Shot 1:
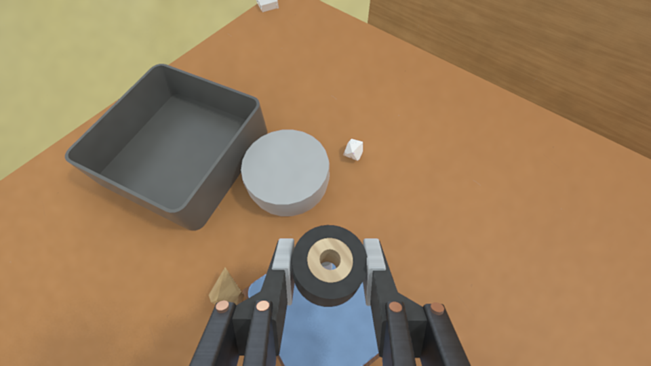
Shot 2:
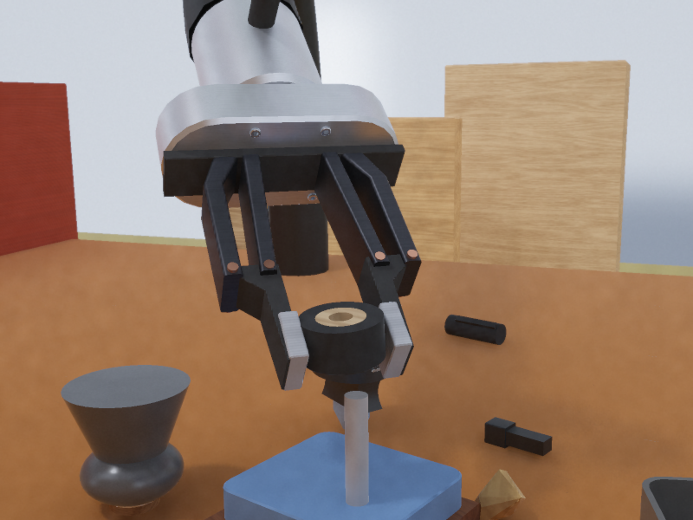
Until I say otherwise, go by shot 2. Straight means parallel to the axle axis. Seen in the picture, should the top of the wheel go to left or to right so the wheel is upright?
right

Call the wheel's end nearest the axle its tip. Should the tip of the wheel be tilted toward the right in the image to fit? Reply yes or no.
no

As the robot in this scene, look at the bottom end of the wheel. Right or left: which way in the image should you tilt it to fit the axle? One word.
left

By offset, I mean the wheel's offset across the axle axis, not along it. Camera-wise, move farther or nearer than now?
Nearer

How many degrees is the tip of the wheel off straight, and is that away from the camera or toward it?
6.2°, away from the camera

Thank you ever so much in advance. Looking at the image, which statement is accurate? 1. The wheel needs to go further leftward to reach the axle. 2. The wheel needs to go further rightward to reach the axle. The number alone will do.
2
